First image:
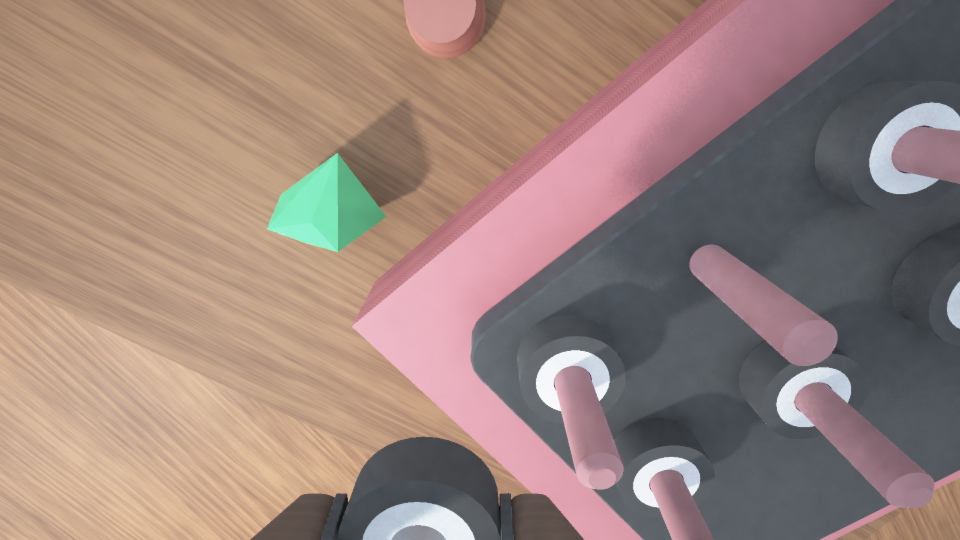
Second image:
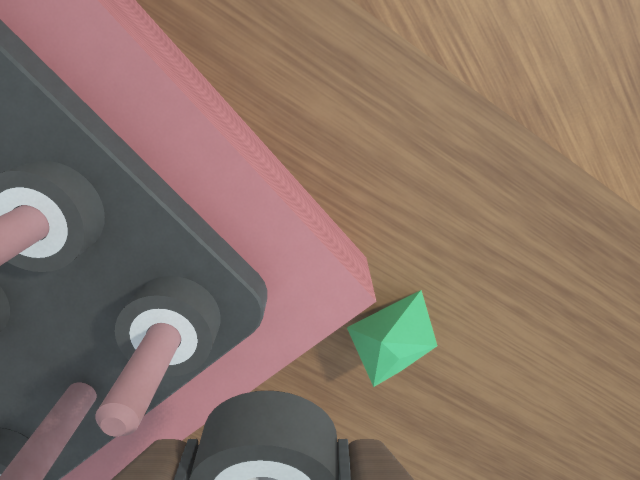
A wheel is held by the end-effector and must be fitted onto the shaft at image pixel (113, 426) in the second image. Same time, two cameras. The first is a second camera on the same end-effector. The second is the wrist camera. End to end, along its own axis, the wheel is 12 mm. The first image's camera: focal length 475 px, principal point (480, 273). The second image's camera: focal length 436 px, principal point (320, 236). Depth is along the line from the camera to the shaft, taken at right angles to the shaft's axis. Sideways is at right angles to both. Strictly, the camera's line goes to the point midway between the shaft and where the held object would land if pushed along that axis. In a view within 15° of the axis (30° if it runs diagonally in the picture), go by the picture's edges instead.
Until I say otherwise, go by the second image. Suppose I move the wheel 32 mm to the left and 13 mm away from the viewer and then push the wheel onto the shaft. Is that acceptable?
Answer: No. Swing the wheel's back end 2 degrees to the left and 6 degrees toward the viewer, pivoting on its leading end. Then make that move, and slide it straight on.
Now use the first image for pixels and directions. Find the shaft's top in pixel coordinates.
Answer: (602, 479)
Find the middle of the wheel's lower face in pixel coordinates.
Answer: (426, 496)
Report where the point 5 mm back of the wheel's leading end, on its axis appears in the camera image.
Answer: (423, 516)
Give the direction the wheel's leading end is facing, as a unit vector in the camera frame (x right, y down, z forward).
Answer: [0.00, -0.27, 0.96]
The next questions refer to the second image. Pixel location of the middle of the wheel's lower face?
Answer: (270, 434)
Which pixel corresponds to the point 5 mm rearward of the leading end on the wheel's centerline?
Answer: (268, 456)
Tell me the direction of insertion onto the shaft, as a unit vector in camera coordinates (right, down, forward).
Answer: [0.00, -0.38, 0.93]
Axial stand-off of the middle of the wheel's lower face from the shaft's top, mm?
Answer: 3 mm
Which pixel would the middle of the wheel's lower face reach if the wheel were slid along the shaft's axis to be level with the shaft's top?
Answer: (272, 422)
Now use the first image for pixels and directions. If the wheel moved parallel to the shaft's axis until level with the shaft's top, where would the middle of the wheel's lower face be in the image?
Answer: (428, 483)
